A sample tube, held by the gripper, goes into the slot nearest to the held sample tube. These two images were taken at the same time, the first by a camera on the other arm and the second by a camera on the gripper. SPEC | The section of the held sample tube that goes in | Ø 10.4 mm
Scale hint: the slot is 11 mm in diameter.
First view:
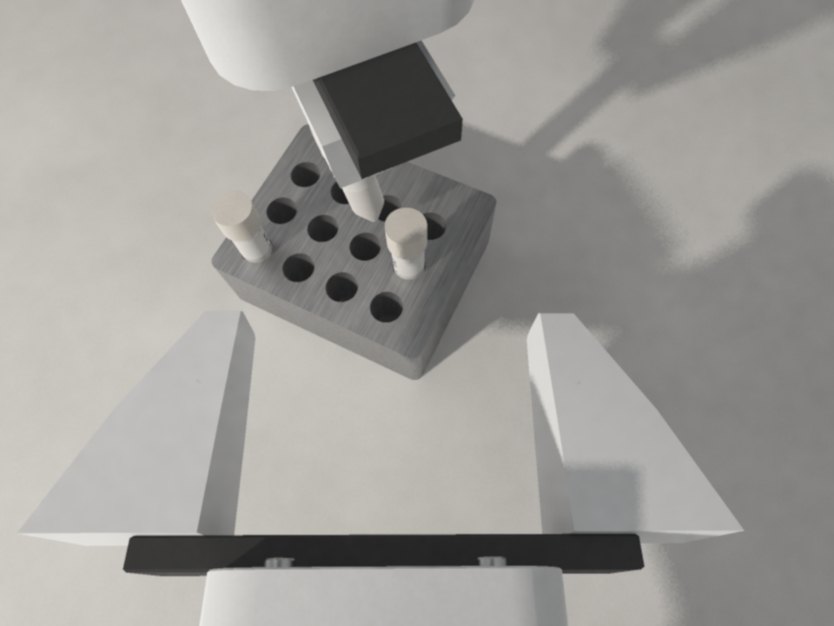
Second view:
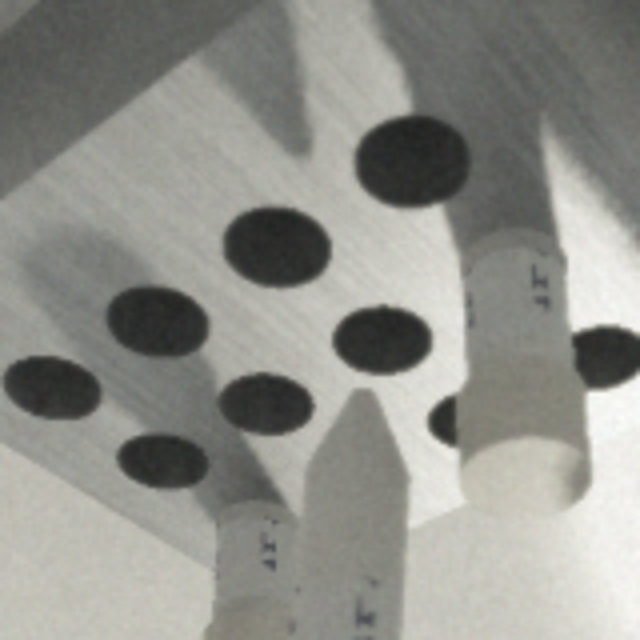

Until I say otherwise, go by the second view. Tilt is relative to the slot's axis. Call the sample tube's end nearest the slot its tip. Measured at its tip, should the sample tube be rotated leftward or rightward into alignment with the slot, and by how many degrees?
Leftward, 3°
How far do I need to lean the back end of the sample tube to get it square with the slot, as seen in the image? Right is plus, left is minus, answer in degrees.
3°
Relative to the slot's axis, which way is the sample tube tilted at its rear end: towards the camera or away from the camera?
Away
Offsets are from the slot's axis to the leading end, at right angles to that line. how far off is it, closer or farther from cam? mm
closer, 5.4 mm
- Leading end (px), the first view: (374, 218)
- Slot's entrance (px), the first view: (365, 246)
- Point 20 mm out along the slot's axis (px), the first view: (358, 215)
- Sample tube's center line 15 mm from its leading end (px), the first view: (363, 192)
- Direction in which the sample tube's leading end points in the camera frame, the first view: [0.14, 0.37, 0.92]
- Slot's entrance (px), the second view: (383, 341)
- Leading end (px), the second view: (364, 394)
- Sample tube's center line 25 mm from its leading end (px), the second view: (347, 621)
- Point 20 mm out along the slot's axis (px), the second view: (383, 494)
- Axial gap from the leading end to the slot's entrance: 1.18 cm
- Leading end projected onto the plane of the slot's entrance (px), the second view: (364, 305)
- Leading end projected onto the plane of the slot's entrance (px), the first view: (377, 236)
